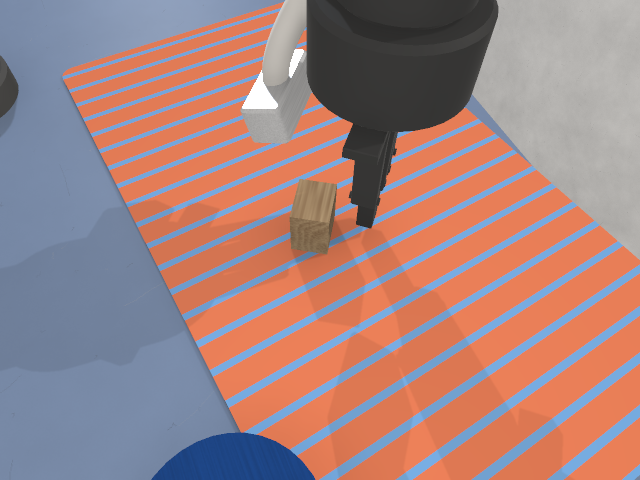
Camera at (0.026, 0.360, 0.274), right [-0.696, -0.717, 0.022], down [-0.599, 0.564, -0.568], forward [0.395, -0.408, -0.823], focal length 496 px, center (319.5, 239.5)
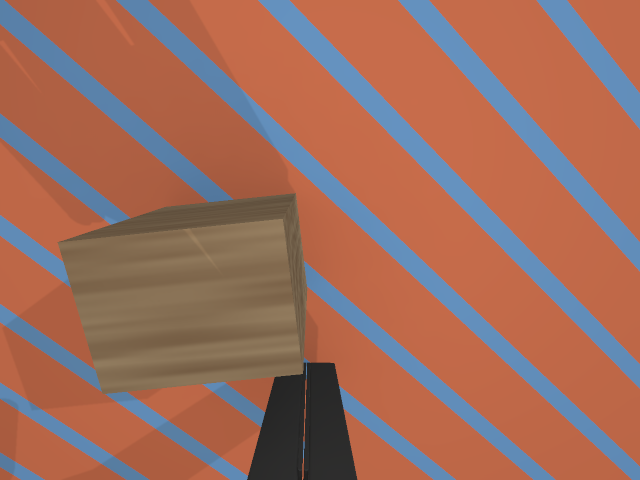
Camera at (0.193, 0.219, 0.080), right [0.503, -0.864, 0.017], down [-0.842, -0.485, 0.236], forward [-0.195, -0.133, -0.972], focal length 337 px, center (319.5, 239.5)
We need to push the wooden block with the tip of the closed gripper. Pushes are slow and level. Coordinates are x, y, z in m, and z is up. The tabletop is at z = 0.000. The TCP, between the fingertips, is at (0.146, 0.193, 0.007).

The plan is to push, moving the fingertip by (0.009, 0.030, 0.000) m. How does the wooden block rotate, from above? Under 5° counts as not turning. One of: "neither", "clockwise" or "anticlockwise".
clockwise
